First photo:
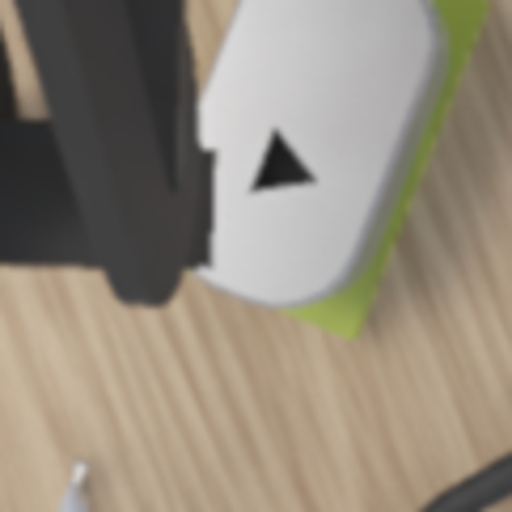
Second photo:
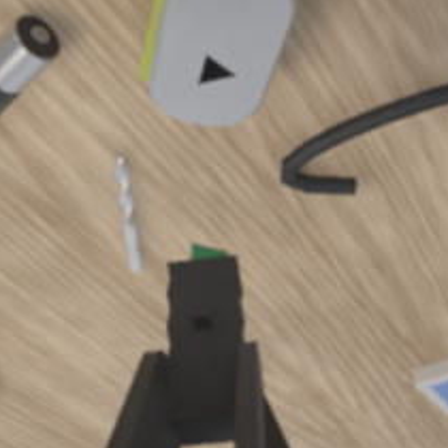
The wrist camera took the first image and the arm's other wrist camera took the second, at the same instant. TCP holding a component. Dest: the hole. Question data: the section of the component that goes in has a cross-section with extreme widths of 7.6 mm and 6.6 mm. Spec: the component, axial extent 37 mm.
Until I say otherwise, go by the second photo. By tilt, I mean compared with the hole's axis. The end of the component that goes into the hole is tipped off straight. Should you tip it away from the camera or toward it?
toward

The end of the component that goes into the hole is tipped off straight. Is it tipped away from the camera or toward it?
away

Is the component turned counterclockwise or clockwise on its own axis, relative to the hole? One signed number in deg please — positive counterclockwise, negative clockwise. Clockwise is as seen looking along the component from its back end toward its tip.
20.4

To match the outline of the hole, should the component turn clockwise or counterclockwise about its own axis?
clockwise

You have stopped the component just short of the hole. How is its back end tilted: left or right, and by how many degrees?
Right, 2.2°

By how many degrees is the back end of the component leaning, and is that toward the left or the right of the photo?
2.2°, toward the right.

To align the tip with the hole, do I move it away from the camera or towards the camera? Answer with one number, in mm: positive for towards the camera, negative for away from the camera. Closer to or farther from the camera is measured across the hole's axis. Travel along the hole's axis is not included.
5.3

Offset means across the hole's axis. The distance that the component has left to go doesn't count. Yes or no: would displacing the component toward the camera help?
Yes

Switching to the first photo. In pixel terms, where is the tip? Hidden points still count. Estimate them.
(162, 209)

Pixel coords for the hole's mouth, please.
(280, 166)

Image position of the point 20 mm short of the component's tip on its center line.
(107, 201)

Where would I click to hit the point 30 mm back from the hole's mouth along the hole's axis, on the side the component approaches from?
(222, 161)

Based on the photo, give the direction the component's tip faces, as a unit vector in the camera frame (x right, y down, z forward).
[0.02, -0.01, 1.00]

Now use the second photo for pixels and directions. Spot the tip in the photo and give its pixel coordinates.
(205, 253)

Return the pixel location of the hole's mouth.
(213, 71)

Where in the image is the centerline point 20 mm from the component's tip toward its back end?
(208, 342)

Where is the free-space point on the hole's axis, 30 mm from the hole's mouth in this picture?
(211, 169)

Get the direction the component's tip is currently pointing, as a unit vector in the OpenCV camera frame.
[-0.05, -0.81, 0.59]

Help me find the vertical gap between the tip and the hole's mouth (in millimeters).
46.6

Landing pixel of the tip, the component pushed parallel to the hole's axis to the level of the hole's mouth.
(208, 89)

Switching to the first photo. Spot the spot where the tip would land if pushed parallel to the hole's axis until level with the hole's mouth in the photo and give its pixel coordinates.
(265, 207)

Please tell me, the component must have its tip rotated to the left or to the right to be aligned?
To the right.

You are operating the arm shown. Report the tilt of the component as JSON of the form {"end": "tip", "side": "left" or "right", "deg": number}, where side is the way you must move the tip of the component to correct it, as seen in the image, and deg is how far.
{"end": "tip", "side": "right", "deg": 2.7}

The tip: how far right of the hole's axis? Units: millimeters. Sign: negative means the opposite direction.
-1.9

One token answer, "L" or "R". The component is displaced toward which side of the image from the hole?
L

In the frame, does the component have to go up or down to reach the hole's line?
It has to go up in the frame.
